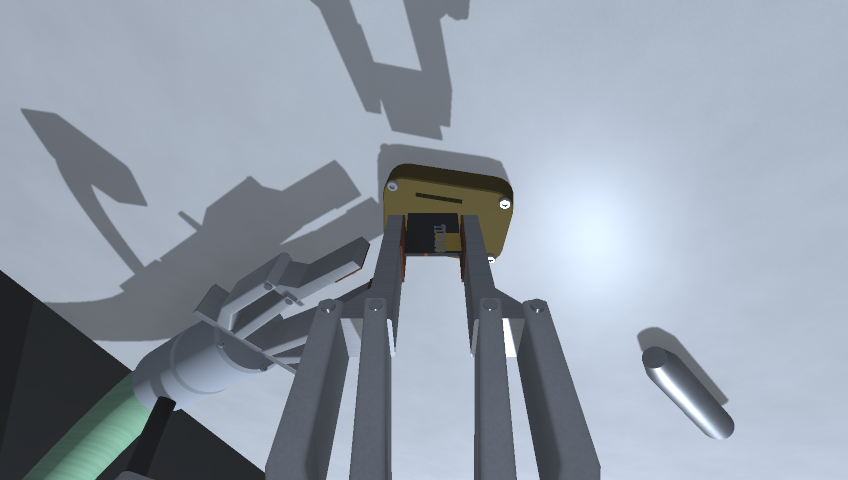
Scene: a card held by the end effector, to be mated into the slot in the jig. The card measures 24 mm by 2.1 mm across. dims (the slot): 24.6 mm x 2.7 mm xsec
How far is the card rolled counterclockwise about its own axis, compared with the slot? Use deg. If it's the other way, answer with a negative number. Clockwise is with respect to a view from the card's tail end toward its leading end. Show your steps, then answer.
Across its leading end, its midline runs from (408, 214) to (457, 214)
Matched to the slot, that would run from (408, 212) to (457, 216)
So it's rolled about 5° counterclockwise
Answer: 5

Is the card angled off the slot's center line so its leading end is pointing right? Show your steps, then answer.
Leading end at (432, 214)
30 mm back along its center line: (432, 251)
If it were straight, that would be at (421, 258)
The difference has a component of 9.1 px right
At about 2.35 px/mm, that's 9.1 / 2.35 = 3.9 mm
Its tail end leans asin(3.9 / 30) = 7° that way, so its leading end points left
Answer: No

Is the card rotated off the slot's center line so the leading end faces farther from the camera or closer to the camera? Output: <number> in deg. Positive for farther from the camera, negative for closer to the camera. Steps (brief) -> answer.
If it were straight, the card would be seen about 40° from end-on
It's seen about 31° from end-on
Its tail end leans 40 - 31 = 9° closer to the camera, so its leading end points farther from the camera
Answer: 9
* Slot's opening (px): (438, 198)
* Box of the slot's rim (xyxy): [415, 192, 462, 203]
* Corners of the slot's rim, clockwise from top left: (415, 192), (462, 199), (461, 203), (415, 196)
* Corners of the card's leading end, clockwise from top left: (407, 212), (457, 212), (457, 216), (408, 216)
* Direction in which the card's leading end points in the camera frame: [0.00, -0.58, 0.81]
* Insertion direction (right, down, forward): [0.15, -0.68, 0.72]
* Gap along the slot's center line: 16.5 mm
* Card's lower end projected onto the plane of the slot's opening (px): (437, 194)
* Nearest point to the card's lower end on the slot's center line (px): (433, 218)
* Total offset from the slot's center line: 2.1 mm
